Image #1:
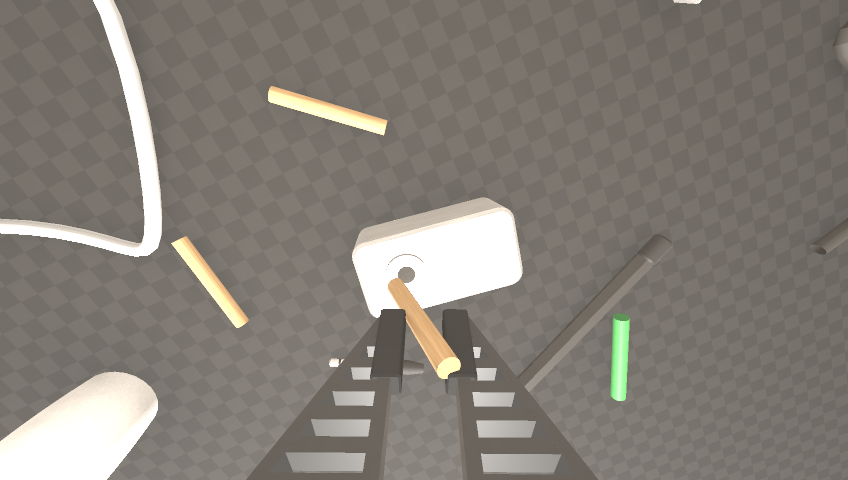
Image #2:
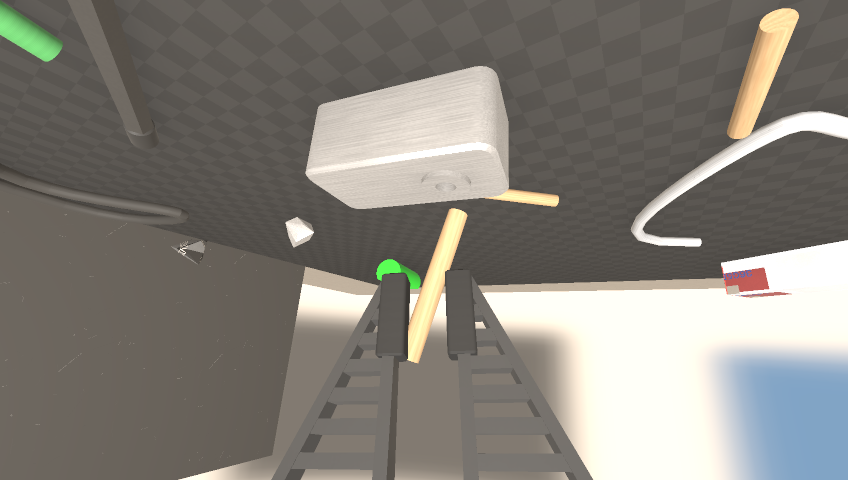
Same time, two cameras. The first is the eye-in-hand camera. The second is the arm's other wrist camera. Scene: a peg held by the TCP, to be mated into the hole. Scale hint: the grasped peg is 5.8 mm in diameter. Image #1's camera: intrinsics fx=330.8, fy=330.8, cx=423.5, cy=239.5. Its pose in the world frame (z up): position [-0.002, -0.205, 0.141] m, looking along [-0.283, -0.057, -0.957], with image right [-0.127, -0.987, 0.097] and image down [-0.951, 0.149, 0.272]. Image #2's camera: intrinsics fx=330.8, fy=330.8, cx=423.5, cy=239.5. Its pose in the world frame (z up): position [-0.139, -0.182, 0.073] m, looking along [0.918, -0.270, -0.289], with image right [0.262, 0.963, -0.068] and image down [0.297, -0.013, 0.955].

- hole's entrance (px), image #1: [406, 274]
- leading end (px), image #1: [395, 285]
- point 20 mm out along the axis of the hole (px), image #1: [409, 298]
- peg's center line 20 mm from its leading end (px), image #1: [414, 315]
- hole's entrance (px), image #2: [445, 187]
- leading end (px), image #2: [458, 213]
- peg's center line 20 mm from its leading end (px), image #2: [436, 275]
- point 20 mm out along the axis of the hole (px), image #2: [442, 249]
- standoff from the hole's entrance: 8.8 mm
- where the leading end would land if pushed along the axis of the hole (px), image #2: [459, 186]
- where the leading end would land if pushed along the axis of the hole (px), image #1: [395, 276]
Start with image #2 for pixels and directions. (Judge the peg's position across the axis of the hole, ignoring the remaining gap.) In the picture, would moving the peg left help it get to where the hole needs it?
Yes
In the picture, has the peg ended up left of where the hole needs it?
No
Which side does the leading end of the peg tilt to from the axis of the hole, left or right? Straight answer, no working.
right
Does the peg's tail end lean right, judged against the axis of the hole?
no
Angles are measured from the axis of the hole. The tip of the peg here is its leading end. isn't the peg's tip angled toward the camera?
no
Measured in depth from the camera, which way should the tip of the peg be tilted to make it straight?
Toward the camera
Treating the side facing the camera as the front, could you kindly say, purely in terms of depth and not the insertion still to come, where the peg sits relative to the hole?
In front of it
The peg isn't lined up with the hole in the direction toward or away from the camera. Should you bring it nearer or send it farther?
Farther
